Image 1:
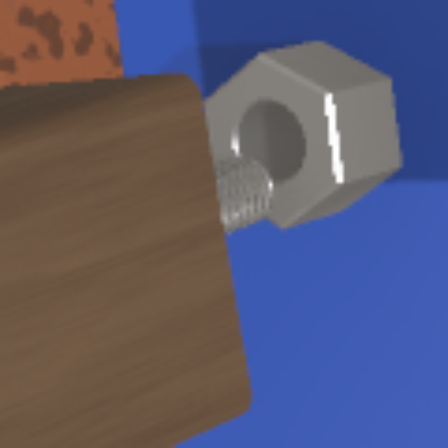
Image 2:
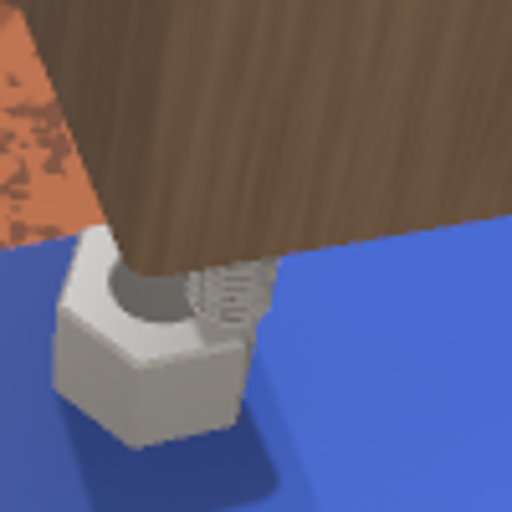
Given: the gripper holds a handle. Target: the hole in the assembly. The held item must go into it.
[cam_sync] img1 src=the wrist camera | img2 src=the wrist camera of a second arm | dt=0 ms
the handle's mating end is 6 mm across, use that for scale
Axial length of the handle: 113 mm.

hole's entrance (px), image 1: x=268, y=142
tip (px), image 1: x=247, y=188
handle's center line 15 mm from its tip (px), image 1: x=133, y=230
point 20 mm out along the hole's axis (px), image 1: x=114, y=182
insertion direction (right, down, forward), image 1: [0.74, -0.15, 0.65]
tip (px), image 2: x=228, y=296
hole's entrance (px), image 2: x=162, y=282
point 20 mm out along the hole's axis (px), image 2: x=179, y=69
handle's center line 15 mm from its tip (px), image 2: x=259, y=142
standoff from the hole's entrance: 0.03 cm
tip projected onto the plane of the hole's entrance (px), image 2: x=227, y=299
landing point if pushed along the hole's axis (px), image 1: x=249, y=188
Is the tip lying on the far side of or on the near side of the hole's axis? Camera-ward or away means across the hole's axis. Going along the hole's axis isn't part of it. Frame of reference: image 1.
far side
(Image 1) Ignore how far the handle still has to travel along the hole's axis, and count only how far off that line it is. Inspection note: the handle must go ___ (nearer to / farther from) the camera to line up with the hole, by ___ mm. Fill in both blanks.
Nearer to, 3.3 mm
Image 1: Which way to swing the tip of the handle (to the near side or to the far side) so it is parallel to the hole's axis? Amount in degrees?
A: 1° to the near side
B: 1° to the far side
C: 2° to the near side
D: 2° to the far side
D
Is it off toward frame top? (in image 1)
No
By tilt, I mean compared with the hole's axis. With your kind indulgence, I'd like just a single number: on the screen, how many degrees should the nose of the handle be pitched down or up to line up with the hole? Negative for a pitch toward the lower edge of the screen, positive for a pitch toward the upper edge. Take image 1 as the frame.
-3°
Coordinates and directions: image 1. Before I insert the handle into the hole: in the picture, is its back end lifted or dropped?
Dropped
